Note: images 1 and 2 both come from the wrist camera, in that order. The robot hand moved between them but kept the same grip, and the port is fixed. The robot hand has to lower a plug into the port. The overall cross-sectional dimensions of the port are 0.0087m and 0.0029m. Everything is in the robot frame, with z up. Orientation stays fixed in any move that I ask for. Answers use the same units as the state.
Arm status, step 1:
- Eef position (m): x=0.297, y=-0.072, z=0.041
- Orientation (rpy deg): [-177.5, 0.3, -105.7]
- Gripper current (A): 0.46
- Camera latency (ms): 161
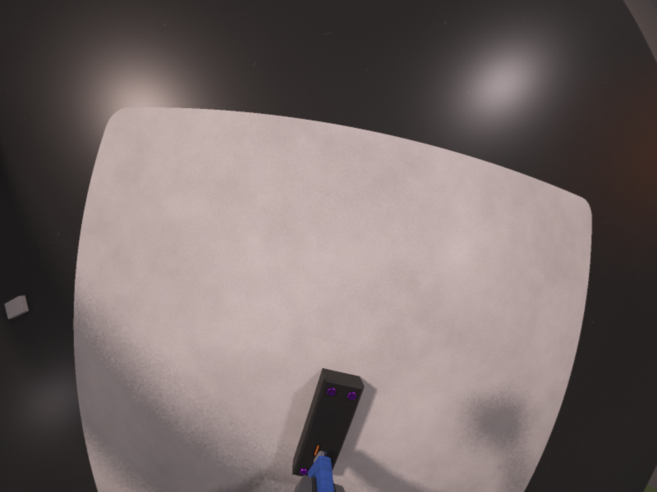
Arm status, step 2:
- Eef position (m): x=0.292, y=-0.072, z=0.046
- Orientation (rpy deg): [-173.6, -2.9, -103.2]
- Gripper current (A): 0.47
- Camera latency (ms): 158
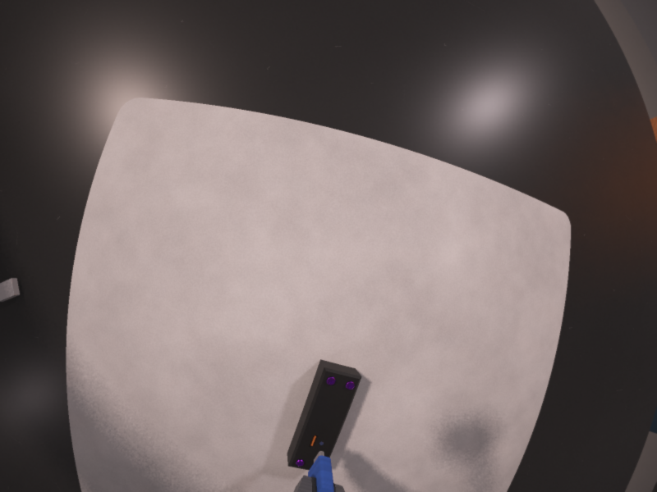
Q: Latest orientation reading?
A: [-173.6, -2.9, -103.2]
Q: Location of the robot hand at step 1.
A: x=0.297, y=-0.072, z=0.041
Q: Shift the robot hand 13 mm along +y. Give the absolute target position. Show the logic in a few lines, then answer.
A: Now at x=0.292, y=-0.072, z=0.046
Move by x=0.000, y=0.013, z=0.000
x: 0.292 + 0.000 = 0.292
y: -0.072 + 0.013 = -0.059
z: 0.046 + 0.000 = 0.046
Answer: x=0.292, y=-0.059, z=0.046
